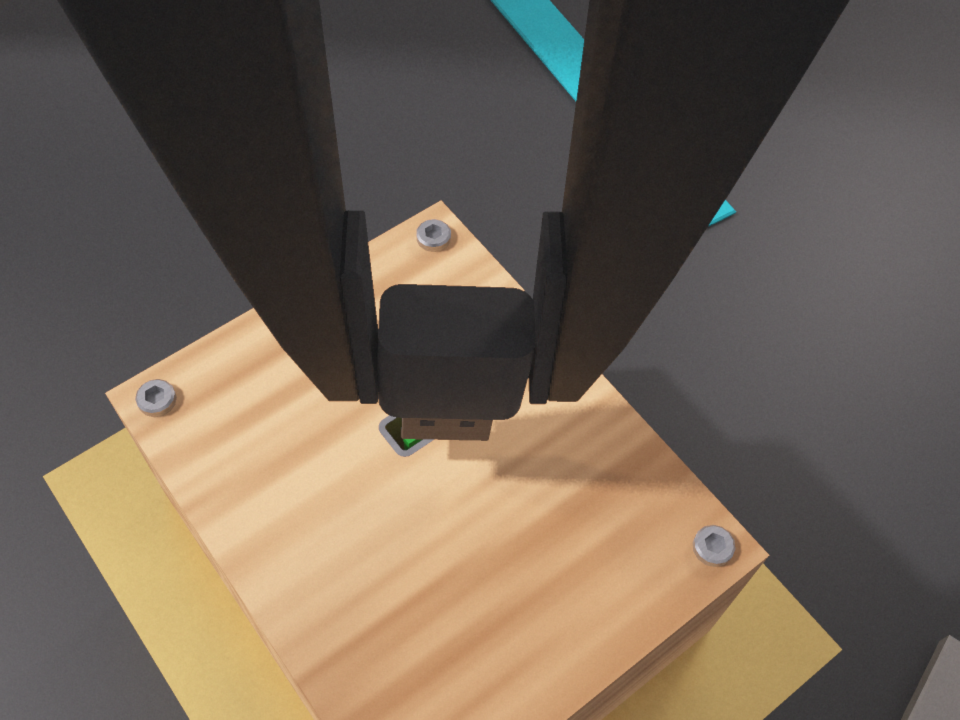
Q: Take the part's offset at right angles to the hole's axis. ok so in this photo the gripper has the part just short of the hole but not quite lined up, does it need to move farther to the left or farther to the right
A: farther to the left

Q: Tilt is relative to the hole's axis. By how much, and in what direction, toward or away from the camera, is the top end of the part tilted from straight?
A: 2.4° toward the camera

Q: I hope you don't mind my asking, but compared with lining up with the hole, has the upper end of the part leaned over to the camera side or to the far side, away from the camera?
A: Camera side

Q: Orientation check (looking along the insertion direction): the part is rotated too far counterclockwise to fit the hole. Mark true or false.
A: False

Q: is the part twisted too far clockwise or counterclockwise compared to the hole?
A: clockwise

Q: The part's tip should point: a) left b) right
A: b

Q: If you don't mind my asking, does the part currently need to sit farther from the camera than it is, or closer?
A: farther

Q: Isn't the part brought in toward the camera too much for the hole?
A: Yes
